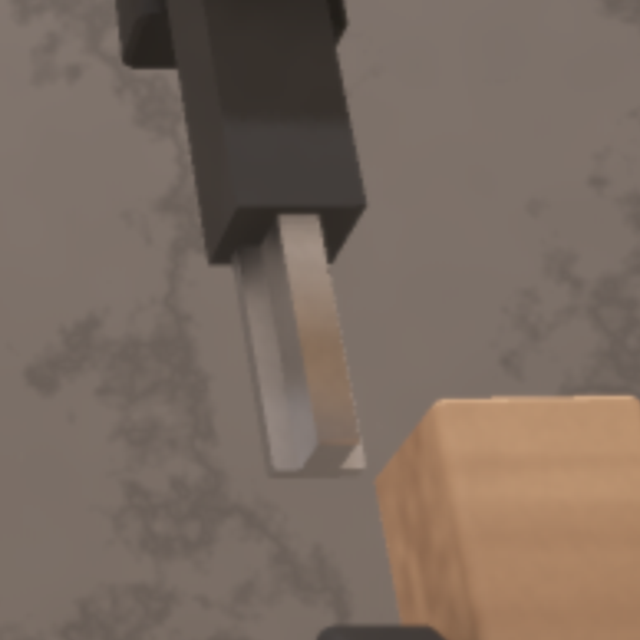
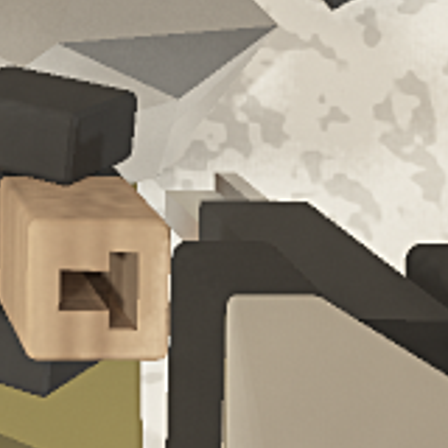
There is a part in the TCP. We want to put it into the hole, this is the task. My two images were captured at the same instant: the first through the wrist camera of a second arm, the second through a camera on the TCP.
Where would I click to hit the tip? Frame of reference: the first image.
(326, 461)
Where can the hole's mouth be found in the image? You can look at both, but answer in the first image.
(502, 437)
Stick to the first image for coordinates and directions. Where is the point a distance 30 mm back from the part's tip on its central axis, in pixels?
(254, 59)
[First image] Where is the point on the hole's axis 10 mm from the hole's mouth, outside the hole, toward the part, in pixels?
(469, 287)
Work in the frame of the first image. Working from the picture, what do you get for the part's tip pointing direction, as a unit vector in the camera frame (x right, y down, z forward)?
[0.05, 0.88, -0.48]
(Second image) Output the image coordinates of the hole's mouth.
(99, 291)
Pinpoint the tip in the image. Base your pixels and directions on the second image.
(198, 205)
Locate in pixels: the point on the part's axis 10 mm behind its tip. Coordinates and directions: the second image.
(230, 235)
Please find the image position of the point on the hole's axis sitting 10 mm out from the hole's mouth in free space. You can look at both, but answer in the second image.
(124, 326)
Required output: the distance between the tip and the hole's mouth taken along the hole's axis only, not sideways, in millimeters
2.0 mm
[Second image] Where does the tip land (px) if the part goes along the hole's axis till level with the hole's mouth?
(192, 199)
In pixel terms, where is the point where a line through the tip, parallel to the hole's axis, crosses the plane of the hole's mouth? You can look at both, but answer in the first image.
(331, 490)
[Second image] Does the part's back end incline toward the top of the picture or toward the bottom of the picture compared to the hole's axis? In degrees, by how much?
0°
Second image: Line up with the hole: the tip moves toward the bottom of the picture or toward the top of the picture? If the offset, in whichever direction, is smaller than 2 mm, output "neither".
down
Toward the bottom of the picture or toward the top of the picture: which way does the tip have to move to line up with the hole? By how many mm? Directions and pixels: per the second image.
down, 8.1 mm
